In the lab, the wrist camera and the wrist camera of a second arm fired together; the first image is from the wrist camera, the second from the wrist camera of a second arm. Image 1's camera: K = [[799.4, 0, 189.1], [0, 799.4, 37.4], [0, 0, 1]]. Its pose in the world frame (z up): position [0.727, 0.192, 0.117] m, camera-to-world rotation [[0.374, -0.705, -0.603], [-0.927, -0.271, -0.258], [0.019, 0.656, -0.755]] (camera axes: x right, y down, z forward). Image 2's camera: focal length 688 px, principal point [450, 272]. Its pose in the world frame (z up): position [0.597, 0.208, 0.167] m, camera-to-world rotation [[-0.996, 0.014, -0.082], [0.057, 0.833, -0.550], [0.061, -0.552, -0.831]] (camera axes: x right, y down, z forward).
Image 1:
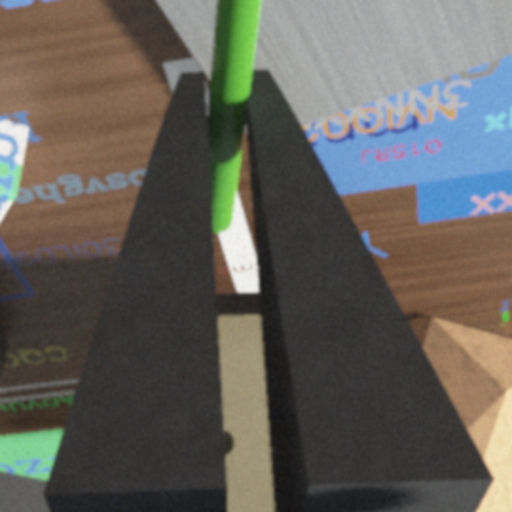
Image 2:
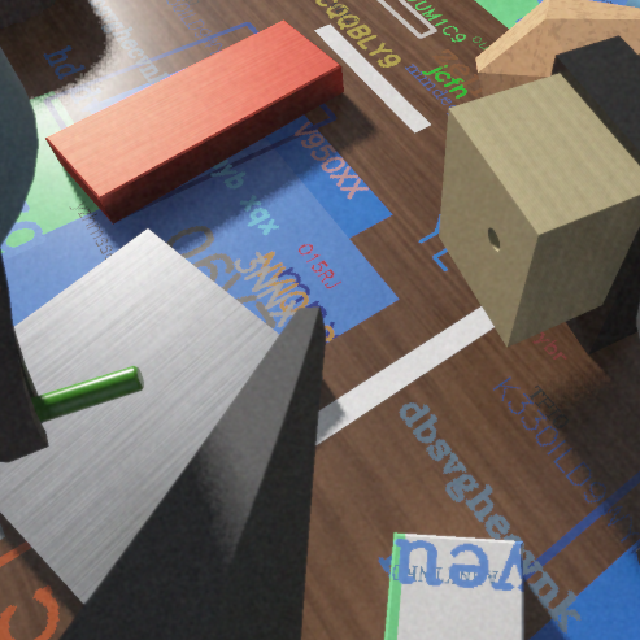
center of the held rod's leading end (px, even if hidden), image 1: [215, 220]
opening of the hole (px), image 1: [221, 442]
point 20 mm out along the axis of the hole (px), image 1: [220, 396]
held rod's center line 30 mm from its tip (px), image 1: [232, 62]
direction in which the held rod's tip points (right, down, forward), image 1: [-0.04, 0.76, 0.65]
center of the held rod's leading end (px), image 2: [140, 377]
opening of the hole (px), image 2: [493, 239]
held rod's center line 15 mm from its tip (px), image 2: [51, 405]
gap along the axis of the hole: 73.4 mm
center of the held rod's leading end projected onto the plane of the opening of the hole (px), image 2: [494, 239]
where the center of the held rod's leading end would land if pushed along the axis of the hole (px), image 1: [221, 442]

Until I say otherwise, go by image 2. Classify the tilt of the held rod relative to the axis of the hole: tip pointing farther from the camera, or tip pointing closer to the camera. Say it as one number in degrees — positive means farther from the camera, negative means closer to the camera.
-3

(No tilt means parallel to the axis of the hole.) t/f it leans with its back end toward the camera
false

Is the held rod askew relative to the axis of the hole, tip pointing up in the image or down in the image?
down

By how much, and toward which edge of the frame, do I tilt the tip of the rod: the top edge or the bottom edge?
4° toward the top edge

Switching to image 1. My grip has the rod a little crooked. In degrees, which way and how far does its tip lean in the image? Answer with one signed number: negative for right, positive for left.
5°
